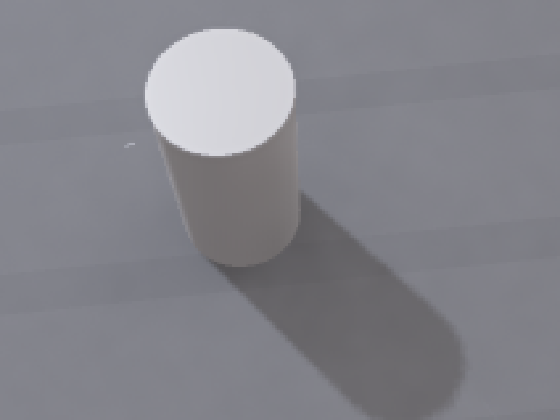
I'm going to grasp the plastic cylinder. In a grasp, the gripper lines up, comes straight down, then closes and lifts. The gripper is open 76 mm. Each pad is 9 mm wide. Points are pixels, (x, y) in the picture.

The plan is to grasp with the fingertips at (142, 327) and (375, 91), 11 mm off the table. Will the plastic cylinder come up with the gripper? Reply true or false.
true
